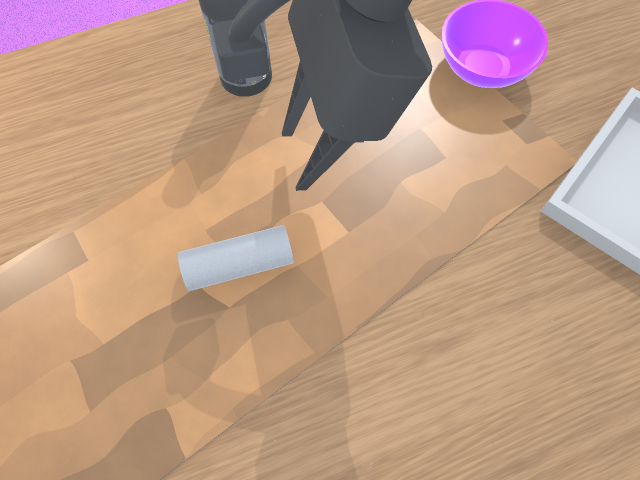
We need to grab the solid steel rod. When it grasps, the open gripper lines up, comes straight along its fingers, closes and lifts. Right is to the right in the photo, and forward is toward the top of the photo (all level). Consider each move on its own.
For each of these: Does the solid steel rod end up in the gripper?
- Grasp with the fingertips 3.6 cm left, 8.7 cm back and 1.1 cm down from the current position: Yes.
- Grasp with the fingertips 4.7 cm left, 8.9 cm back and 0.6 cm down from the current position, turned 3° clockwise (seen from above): Yes.
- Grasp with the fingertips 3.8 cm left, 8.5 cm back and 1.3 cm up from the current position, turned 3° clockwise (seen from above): No.
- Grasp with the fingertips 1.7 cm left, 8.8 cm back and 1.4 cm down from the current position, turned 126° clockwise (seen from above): No.
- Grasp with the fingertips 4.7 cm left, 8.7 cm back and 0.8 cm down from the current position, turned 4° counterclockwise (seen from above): Yes.
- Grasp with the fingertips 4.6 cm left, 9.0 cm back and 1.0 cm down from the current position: Yes.
